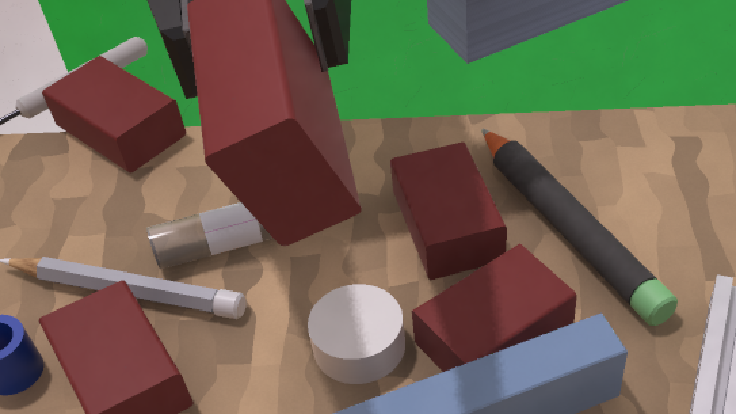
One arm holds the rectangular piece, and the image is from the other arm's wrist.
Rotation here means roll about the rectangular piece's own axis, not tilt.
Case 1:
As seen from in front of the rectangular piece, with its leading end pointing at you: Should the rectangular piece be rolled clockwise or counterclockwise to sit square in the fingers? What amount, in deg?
16 deg clockwise
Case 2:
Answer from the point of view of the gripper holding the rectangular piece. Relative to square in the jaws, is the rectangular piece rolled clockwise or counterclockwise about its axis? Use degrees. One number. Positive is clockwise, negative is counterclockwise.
16
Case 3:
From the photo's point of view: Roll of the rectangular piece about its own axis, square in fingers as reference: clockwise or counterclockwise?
Counterclockwise
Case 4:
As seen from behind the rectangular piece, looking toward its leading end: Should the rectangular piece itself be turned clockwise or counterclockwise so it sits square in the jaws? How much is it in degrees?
16 deg counterclockwise
